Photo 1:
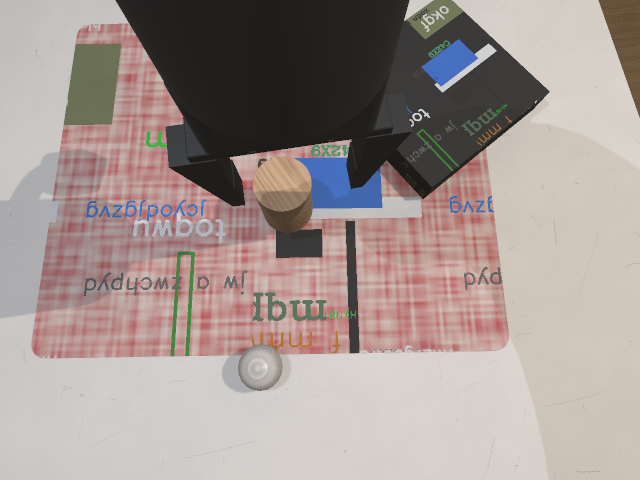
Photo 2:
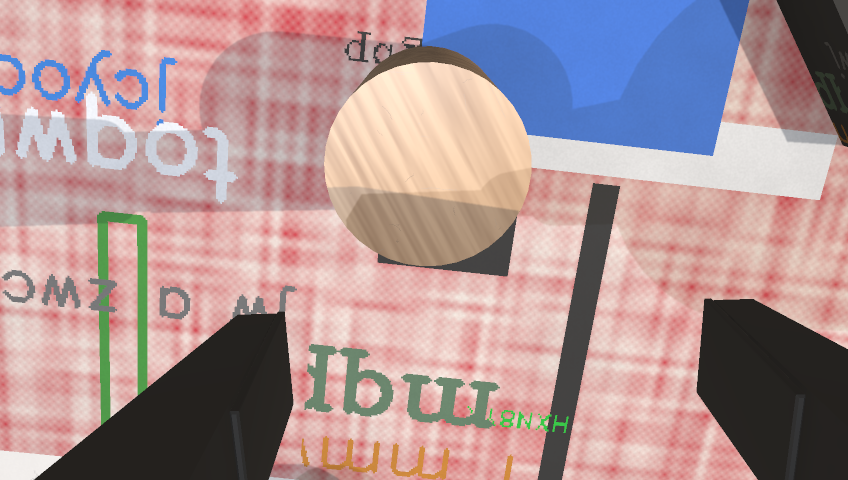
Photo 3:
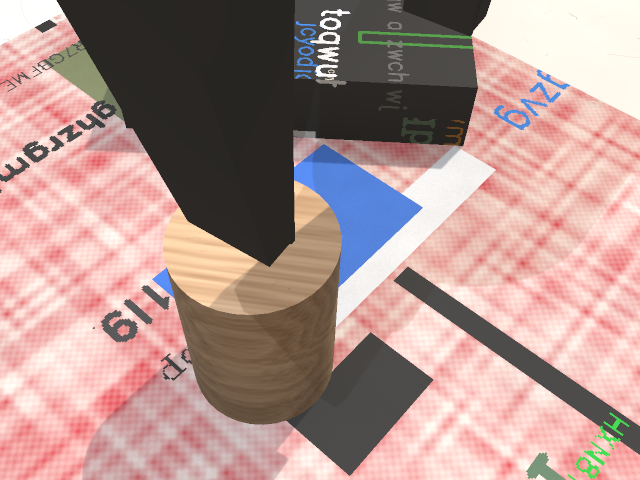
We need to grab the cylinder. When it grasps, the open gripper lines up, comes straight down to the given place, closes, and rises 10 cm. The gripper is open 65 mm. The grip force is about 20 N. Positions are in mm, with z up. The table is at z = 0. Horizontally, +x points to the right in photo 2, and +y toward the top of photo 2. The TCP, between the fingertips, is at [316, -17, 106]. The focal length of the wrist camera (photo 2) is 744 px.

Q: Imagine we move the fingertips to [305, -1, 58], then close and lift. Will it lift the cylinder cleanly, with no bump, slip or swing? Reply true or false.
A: true

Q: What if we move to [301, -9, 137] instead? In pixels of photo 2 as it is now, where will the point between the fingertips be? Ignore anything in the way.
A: [390, 411]

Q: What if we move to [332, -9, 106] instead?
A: [597, 303]

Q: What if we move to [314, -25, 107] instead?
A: [485, 398]

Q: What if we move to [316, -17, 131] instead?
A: [511, 440]

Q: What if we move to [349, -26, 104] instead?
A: [697, 393]

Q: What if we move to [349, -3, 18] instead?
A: [591, 155]

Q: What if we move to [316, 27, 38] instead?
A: [473, 43]
